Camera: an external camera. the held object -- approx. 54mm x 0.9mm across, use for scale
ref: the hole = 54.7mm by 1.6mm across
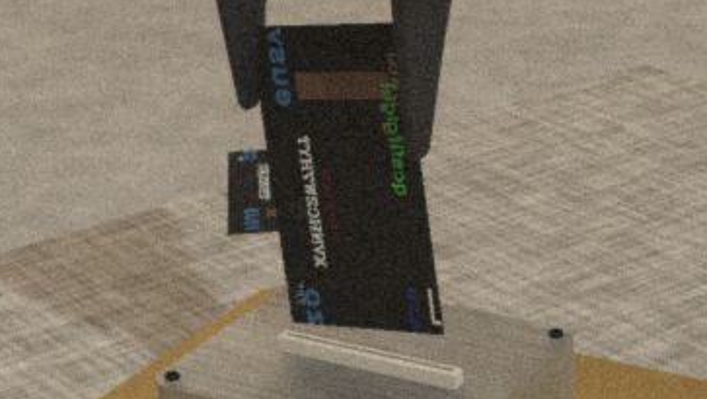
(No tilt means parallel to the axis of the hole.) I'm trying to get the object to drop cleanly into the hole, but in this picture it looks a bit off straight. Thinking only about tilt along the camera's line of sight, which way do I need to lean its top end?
Toward the camera
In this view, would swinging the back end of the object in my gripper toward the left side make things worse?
Yes
